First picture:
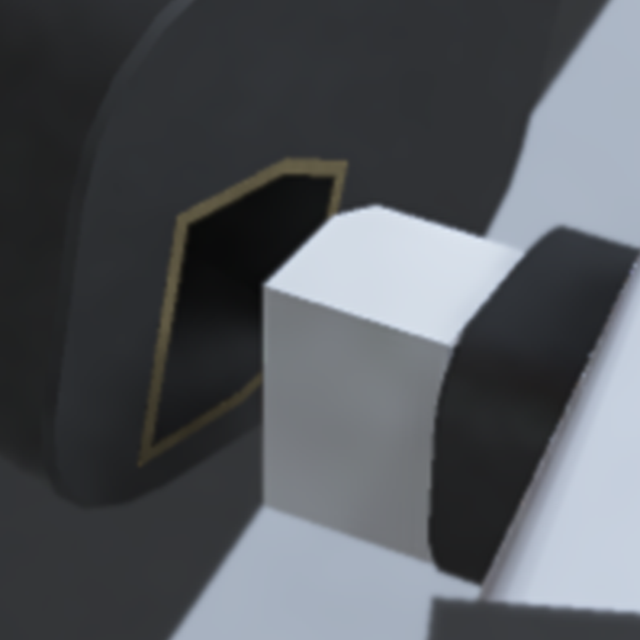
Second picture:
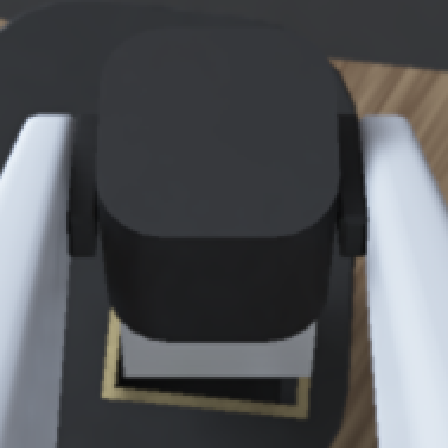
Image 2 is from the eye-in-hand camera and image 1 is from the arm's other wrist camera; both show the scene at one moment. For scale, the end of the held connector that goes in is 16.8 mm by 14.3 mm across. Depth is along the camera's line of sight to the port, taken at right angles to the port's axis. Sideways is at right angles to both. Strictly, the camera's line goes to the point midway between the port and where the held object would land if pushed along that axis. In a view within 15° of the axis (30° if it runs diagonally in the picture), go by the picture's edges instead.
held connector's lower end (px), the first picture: (317,337)
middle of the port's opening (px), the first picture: (247,293)
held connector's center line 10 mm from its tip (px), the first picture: (460,384)
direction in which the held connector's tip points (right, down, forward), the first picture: [-0.93, -0.28, 0.26]
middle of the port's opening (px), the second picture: (211,319)
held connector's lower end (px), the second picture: (217,305)
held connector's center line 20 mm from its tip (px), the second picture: (217,200)
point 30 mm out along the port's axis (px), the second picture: (253,227)
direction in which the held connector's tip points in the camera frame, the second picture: [0.00, 0.57, 0.82]
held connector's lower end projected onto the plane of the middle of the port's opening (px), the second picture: (210,321)
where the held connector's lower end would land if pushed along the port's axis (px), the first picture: (245,293)

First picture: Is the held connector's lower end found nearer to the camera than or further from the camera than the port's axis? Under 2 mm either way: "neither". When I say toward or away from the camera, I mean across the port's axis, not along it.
neither

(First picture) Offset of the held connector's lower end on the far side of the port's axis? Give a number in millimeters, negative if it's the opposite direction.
-0.2

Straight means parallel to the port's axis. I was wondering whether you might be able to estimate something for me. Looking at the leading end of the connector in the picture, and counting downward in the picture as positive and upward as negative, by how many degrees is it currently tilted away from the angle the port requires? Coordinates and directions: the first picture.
+13°

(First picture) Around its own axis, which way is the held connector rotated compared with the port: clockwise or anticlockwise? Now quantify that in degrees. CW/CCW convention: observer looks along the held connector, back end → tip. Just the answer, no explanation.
4° anticlockwise

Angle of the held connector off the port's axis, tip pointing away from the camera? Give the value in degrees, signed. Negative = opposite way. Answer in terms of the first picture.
-3

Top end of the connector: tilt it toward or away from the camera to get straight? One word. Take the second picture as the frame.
toward

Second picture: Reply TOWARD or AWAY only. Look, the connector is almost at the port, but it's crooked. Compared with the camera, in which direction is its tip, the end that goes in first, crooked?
TOWARD
